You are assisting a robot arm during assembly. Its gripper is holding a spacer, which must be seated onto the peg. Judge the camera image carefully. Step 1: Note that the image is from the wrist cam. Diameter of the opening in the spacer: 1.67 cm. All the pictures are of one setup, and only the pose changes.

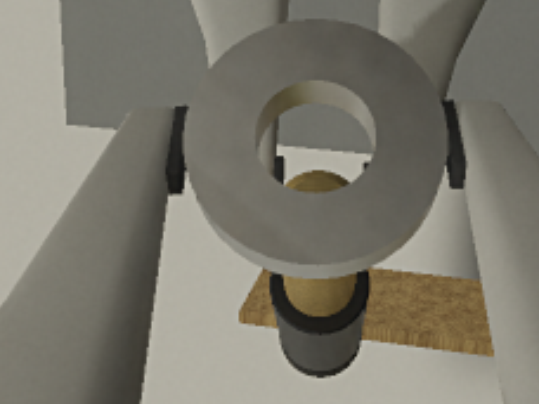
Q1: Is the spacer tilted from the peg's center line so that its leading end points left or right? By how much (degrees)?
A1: left, 0.1°

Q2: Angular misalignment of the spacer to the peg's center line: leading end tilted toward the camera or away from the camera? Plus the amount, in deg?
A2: 0.0°

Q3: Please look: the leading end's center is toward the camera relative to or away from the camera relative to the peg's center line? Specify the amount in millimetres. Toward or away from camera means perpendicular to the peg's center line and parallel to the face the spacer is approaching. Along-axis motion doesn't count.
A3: away, 0.1 mm

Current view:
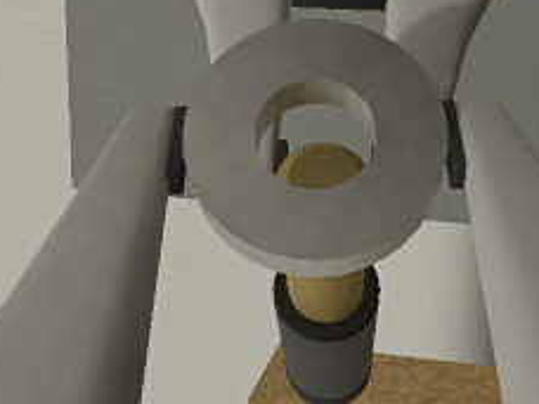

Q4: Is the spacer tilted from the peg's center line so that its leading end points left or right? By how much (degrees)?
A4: left, 0.5°

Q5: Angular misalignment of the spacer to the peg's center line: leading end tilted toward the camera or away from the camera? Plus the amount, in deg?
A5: away, 2.6°

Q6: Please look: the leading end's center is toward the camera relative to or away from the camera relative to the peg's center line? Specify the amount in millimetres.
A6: toward, 1.7 mm

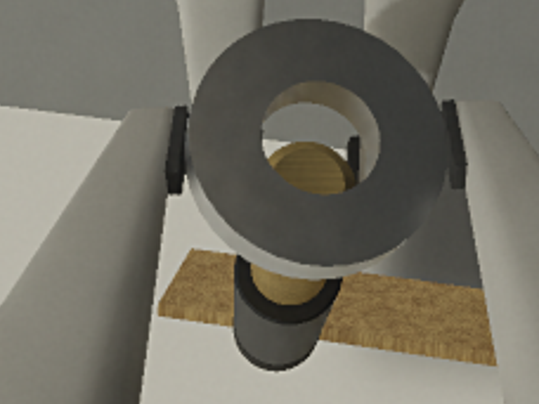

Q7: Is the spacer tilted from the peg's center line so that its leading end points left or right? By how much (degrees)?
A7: left, 7.1°

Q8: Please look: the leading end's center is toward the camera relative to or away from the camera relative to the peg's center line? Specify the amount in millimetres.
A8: away, 1.6 mm

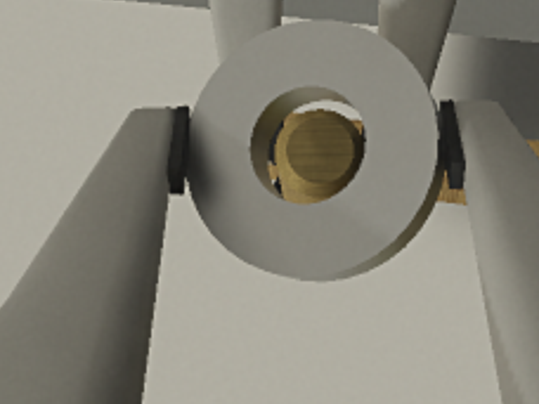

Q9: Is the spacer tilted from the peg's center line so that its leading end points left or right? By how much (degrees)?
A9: right, 15.5°

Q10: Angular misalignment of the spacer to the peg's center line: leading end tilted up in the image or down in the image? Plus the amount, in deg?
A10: down, 0.3°

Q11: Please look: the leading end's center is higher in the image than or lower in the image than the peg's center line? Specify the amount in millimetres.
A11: lower, 5.5 mm
